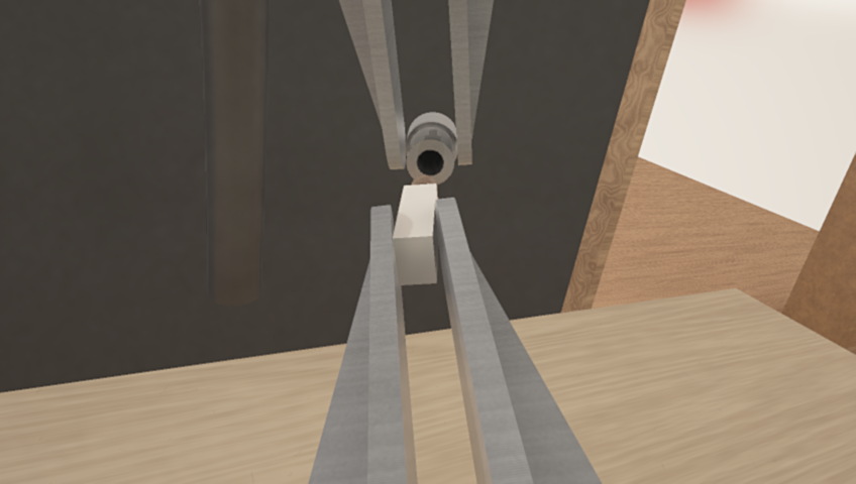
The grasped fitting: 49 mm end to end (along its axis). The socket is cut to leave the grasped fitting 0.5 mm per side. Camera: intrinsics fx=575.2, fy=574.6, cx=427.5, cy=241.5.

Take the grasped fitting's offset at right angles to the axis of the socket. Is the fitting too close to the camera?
No.
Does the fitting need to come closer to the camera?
Yes.
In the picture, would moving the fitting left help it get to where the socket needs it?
No
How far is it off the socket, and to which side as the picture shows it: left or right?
1.1 mm to the left
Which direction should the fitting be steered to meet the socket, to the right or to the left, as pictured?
It should be steered to the right.
